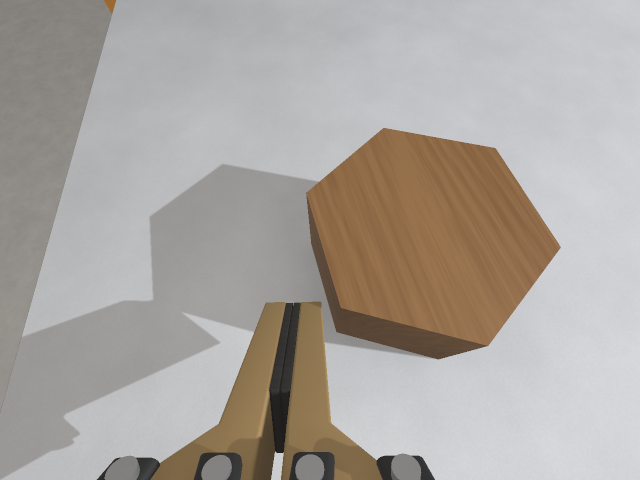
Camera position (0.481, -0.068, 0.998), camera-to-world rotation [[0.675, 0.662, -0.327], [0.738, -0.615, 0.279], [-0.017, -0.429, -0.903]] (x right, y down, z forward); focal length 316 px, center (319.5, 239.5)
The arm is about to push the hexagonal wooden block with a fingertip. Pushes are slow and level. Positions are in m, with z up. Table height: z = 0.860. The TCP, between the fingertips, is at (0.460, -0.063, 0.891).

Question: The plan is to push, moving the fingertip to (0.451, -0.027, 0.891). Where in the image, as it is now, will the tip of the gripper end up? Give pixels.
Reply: (350, 243)

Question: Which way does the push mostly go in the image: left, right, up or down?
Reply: up

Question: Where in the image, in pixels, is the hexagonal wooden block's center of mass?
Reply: (411, 245)

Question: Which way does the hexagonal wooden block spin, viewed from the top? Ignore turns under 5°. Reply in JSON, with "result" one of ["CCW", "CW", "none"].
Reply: {"result": "CW"}

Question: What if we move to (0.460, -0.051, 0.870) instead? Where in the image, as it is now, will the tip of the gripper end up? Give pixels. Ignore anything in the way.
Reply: (320, 317)

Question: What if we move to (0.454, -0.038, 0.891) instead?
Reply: (336, 268)

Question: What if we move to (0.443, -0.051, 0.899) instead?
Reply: (285, 262)

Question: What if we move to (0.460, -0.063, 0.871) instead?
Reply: (299, 336)

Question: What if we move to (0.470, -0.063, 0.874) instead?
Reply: (317, 357)

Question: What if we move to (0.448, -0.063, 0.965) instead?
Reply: (184, 158)

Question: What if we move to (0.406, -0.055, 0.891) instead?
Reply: (221, 210)

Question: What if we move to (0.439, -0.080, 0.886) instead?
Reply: (221, 318)
